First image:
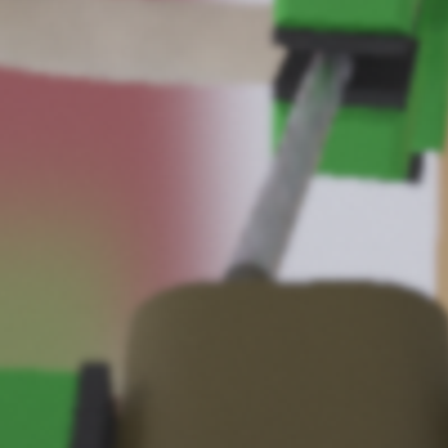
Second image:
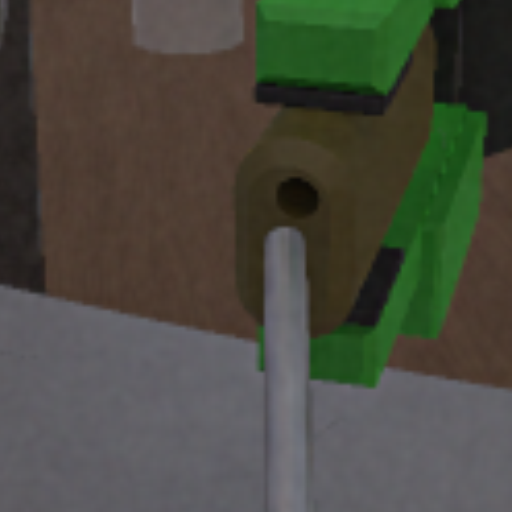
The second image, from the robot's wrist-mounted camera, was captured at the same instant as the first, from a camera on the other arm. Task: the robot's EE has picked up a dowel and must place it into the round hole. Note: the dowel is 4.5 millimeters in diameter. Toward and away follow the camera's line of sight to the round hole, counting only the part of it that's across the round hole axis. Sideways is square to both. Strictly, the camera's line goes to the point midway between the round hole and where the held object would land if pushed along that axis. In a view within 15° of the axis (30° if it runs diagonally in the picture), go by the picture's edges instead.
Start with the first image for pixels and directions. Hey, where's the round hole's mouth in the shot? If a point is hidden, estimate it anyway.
[206, 326]
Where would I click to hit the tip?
[247, 284]
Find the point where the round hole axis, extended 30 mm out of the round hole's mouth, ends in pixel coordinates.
[218, 102]
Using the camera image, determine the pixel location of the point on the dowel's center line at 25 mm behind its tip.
[295, 162]
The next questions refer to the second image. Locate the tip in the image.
[285, 243]
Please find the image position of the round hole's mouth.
[297, 198]
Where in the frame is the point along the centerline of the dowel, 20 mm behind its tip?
[287, 362]
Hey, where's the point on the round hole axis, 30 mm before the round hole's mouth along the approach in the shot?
[216, 328]
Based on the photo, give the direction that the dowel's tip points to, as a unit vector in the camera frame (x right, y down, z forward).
[0.01, -0.44, 0.90]
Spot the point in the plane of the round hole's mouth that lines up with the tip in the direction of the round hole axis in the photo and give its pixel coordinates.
[296, 224]
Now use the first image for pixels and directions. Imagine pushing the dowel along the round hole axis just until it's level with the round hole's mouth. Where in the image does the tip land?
[246, 325]
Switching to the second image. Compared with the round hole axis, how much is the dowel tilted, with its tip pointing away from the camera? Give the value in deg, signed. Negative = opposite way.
-1
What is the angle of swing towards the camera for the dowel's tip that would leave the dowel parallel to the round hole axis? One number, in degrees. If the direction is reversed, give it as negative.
-1
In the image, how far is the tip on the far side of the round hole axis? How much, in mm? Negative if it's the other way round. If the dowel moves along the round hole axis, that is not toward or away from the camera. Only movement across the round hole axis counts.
+3.1
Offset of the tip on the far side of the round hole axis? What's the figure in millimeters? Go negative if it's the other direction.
+3.1
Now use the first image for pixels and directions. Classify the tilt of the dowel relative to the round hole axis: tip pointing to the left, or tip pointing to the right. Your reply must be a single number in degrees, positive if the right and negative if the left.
-10
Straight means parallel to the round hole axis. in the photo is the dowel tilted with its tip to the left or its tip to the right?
left
